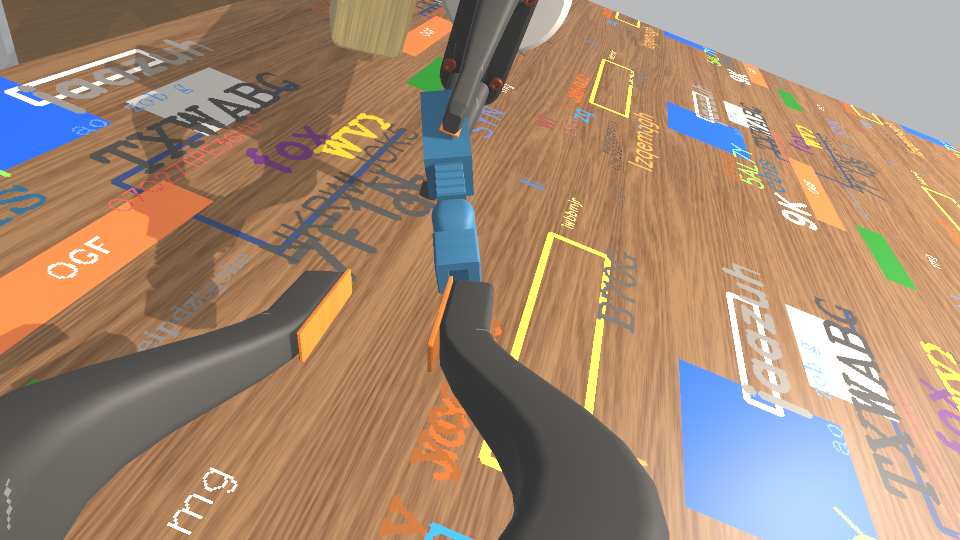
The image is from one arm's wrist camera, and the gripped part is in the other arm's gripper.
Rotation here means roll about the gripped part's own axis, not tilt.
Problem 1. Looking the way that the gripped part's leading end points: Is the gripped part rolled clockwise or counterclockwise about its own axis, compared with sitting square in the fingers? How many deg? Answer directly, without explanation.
clockwise, 19°
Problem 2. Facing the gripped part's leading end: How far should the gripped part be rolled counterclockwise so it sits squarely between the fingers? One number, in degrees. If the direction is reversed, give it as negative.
-19
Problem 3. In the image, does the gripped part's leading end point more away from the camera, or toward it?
toward
